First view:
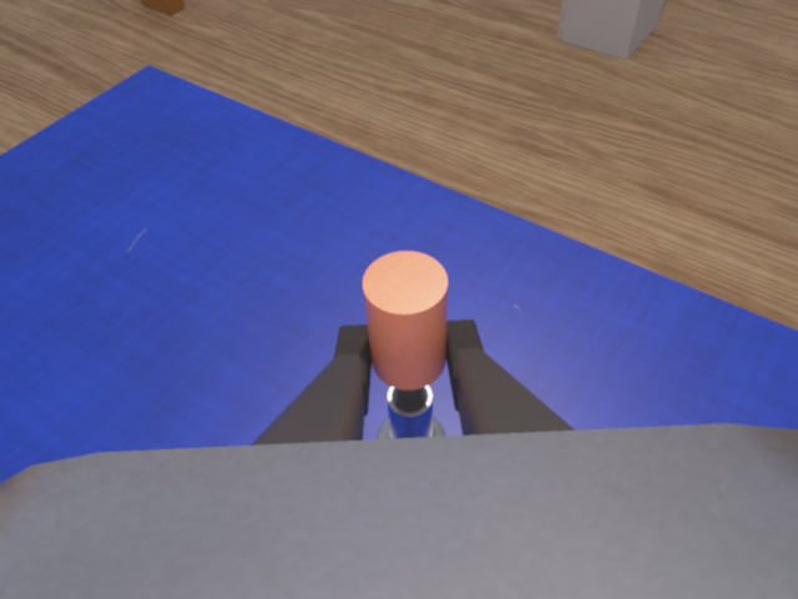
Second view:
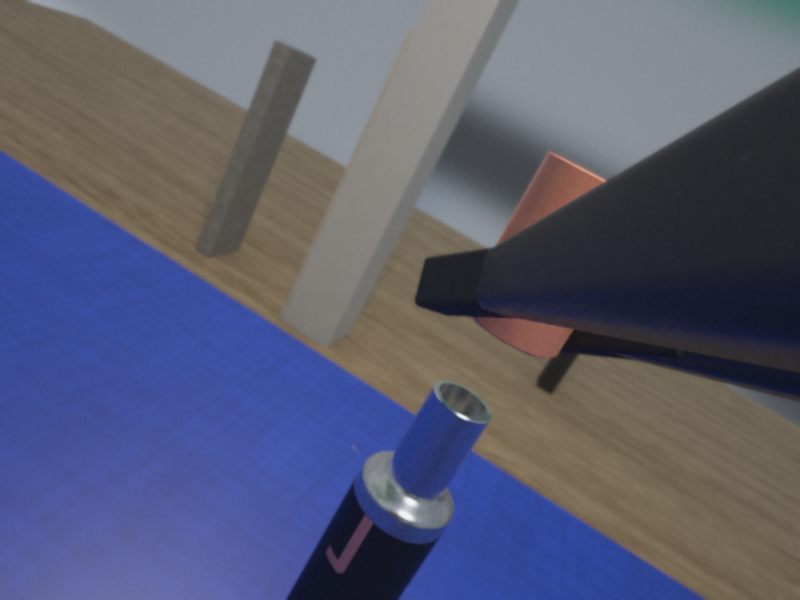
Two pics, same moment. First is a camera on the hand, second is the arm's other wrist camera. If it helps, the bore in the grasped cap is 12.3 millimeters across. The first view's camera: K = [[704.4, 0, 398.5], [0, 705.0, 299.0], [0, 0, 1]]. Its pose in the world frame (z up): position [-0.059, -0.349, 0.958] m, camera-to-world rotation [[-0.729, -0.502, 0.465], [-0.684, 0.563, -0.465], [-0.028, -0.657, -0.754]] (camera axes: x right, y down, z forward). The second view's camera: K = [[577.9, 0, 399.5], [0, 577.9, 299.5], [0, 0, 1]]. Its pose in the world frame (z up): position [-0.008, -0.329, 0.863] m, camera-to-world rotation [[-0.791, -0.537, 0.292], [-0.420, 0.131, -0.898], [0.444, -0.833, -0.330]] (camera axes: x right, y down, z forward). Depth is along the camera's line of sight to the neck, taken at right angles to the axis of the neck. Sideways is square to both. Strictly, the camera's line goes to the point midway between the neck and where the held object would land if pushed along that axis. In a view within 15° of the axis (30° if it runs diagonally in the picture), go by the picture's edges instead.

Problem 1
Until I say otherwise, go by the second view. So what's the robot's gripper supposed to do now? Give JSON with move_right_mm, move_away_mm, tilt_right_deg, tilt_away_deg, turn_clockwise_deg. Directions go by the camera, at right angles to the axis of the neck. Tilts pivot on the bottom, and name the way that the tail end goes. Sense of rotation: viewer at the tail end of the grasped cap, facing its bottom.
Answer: {"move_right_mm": -0.2, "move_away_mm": 0.2, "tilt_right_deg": 0, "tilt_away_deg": 1, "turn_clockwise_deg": 0}
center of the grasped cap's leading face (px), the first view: (408, 359)
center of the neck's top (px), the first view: (409, 395)
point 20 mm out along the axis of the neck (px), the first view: (408, 341)
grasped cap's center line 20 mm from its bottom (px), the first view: (405, 296)
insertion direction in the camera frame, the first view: [0.03, 0.66, 0.75]
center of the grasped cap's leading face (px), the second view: (509, 327)
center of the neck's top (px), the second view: (463, 400)
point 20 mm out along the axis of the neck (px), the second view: (529, 293)
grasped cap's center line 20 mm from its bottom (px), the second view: (582, 207)
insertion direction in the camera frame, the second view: [-0.44, 0.83, 0.33]
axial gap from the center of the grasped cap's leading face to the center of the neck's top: 14.1 mm
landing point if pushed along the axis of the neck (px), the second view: (463, 401)
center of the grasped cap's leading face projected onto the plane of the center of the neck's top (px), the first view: (410, 396)
